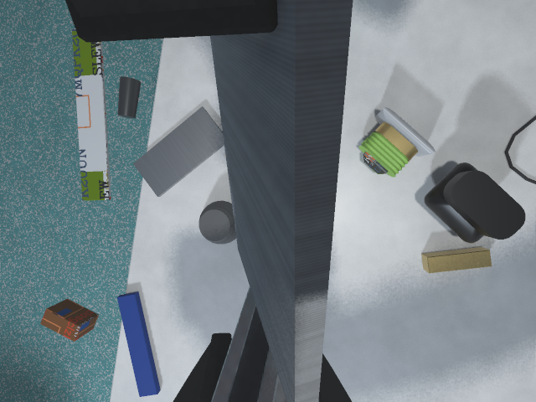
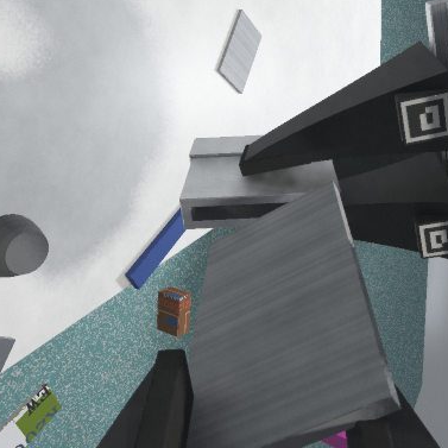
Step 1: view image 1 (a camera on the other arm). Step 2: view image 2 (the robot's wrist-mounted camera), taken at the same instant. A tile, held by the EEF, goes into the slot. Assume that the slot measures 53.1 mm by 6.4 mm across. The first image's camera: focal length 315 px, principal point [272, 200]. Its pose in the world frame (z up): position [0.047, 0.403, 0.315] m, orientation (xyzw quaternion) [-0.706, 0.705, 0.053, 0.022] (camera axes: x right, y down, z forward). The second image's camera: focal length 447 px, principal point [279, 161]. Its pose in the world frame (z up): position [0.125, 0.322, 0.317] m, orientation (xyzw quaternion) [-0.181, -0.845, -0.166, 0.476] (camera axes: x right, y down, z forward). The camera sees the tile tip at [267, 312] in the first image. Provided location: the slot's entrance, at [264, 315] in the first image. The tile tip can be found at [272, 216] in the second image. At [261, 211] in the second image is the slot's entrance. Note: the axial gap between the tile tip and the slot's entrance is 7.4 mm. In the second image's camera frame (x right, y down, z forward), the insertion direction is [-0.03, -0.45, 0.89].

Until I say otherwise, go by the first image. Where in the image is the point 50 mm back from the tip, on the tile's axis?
[253, 118]
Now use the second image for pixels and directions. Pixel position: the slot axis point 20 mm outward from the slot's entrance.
[260, 243]
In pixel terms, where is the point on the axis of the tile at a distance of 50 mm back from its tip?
[274, 320]
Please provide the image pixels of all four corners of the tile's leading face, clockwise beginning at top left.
[211, 242], [332, 179], [338, 189], [217, 250]
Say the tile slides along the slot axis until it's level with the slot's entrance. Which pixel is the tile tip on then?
[272, 205]
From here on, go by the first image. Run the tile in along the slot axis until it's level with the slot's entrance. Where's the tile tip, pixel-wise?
[269, 330]
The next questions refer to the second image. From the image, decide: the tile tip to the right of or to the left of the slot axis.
Right
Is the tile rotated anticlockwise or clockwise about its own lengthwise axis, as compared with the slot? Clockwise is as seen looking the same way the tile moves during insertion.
Anticlockwise
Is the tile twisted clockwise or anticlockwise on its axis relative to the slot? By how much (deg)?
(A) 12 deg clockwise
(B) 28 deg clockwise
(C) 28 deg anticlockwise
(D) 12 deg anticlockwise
C
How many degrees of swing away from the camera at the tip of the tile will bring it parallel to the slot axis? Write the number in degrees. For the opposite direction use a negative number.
-1
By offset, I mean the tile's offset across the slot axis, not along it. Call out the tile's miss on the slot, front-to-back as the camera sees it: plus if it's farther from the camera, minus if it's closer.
-3 mm
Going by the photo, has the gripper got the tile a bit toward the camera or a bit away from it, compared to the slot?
A bit toward the camera, 3 mm.
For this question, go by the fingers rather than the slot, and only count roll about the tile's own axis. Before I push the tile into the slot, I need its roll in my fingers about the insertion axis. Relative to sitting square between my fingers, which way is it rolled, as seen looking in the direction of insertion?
Counterclockwise
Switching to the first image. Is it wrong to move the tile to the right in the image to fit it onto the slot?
Yes
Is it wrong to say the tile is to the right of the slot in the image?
No
